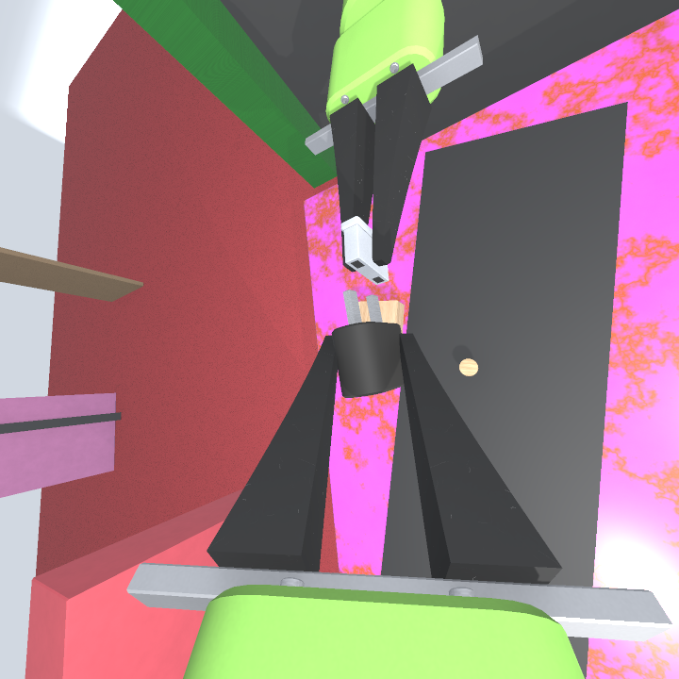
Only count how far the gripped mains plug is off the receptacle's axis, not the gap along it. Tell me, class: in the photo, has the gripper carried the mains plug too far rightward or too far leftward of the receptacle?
It has carried it too far leftward.

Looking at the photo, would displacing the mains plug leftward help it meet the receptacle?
No

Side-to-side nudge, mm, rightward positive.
4.5 mm

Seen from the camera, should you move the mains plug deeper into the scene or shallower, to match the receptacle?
Deeper

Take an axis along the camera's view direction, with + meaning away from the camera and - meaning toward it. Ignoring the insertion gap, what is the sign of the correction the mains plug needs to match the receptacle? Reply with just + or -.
+

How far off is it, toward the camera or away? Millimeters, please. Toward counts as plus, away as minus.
+2.2 mm

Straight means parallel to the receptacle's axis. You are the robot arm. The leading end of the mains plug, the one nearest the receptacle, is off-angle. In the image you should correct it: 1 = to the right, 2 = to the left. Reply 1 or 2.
1

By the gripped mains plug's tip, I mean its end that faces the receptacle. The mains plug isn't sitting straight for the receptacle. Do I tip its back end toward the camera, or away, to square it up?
Toward

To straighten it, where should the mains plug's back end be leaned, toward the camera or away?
It should be leaned toward the camera.
